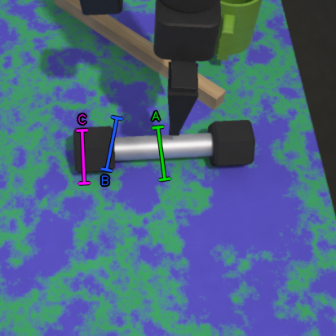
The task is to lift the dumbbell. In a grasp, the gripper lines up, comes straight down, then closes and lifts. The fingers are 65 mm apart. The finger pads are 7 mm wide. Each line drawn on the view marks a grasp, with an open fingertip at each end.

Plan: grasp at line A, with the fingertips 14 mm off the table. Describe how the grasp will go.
It's held firmly, and lifts cleanly.
